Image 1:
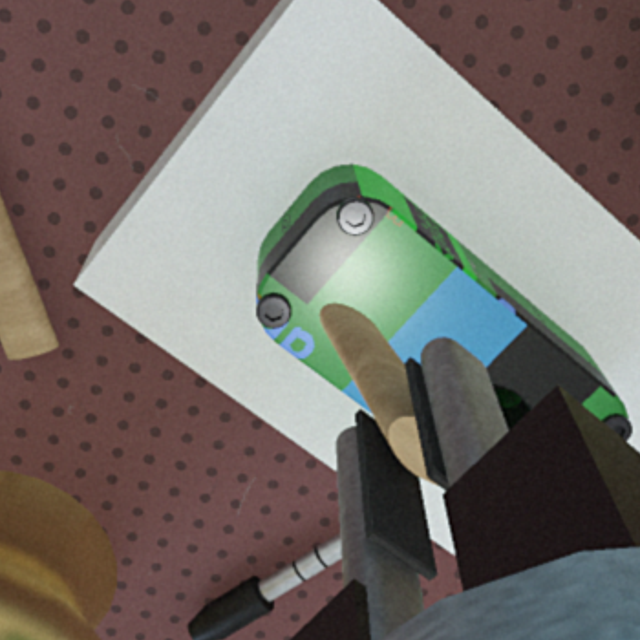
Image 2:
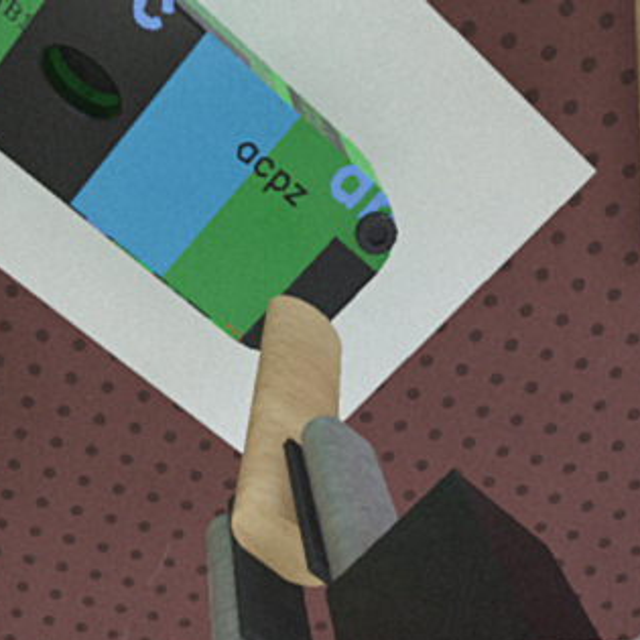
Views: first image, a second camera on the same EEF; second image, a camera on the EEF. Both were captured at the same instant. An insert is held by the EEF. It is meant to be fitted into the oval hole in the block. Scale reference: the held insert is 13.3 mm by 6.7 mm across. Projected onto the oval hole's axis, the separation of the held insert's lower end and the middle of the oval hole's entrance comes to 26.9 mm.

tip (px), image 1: (352,331)
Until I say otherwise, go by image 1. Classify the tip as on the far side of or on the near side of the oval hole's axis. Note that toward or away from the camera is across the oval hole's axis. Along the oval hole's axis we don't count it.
near side
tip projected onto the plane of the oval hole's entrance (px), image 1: (342,276)
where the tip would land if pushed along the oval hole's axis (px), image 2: (293,268)
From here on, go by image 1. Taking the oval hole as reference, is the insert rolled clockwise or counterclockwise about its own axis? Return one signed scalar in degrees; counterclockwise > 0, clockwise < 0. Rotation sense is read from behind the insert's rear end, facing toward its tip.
0
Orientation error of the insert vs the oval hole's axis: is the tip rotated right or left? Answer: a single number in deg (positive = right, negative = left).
-8
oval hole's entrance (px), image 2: (80,84)
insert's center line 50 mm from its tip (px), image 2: (283,537)
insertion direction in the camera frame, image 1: [-0.05, -0.44, 0.89]
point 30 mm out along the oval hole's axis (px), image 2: (57,126)
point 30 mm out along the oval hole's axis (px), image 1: (541,485)
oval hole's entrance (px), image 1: (506,409)
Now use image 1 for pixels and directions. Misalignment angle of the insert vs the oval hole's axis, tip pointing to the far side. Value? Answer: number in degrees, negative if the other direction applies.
3
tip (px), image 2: (305,328)
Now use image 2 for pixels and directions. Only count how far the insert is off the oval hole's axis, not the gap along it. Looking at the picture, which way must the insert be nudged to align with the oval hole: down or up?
Up
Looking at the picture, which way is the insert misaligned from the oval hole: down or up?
Down
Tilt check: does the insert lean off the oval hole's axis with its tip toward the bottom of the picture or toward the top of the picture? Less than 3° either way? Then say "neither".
up
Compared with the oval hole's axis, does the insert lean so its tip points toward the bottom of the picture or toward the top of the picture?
up
